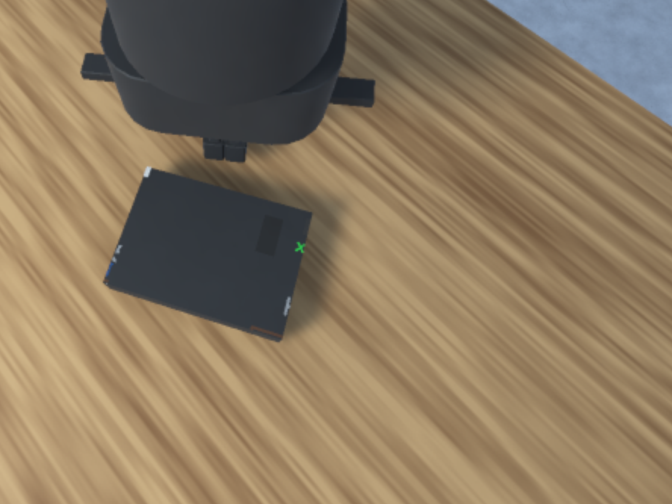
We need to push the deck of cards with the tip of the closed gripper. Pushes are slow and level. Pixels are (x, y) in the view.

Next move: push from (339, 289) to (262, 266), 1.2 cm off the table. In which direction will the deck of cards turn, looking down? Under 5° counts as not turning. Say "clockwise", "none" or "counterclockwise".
none
